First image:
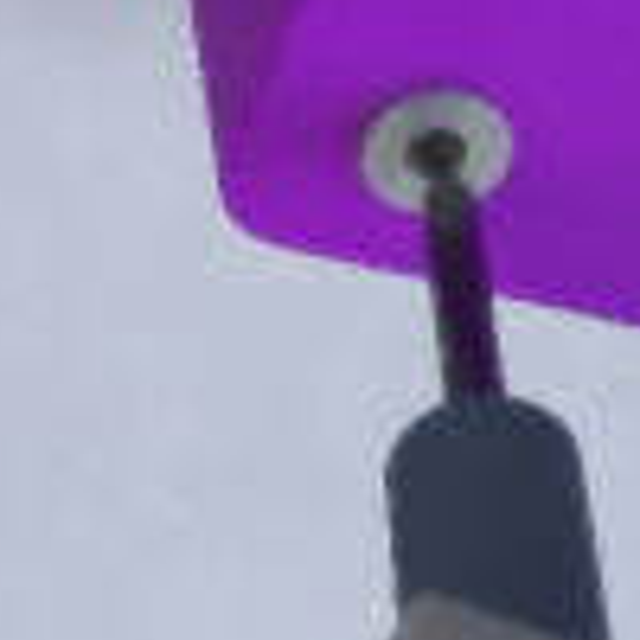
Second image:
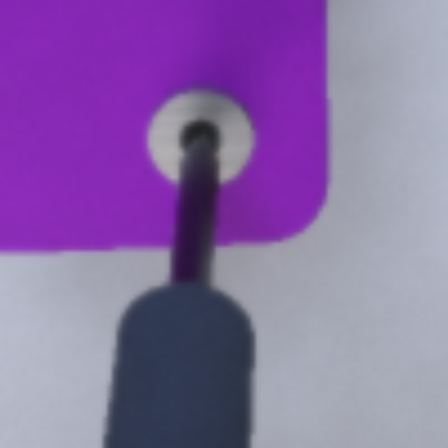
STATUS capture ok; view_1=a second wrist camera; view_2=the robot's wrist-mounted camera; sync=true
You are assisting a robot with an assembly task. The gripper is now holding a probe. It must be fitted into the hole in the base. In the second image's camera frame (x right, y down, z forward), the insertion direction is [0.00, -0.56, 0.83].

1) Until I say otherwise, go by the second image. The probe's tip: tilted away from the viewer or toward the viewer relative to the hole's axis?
toward
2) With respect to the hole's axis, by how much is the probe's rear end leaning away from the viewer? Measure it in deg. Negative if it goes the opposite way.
6.9
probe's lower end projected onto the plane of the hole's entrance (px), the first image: (444, 157)
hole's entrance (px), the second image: (200, 139)
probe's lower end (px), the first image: (444, 159)
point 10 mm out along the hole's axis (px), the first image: (467, 276)
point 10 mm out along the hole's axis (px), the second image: (203, 194)
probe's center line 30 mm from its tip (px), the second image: (183, 371)
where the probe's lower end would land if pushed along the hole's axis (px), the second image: (202, 134)
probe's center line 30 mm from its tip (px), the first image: (489, 521)
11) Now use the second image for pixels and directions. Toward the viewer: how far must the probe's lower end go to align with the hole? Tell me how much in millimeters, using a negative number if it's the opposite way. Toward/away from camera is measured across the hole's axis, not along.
0
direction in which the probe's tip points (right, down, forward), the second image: [0.06, -0.66, 0.75]
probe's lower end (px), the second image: (202, 135)
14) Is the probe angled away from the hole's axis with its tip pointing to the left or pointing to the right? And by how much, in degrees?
right, 3.7 deg
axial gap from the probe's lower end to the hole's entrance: 0 mm
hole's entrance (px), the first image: (437, 153)
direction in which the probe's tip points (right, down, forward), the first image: [-0.09, -0.69, 0.71]
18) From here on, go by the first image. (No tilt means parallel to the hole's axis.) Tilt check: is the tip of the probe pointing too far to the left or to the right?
right
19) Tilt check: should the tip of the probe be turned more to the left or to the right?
left
